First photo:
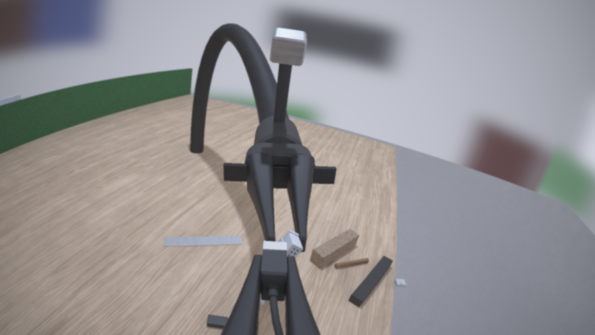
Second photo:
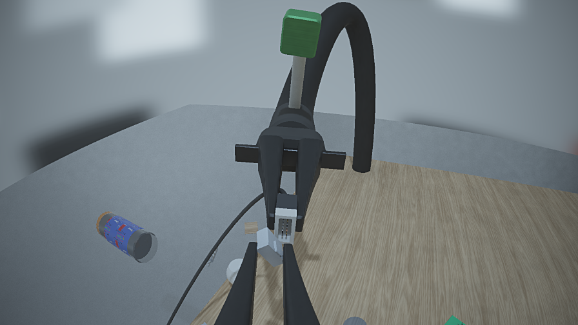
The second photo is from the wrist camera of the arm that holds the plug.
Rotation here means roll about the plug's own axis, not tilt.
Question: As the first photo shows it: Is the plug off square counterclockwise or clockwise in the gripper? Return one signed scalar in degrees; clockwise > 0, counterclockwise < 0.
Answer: +32
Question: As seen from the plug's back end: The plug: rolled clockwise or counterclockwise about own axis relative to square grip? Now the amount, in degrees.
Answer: counterclockwise, 32°
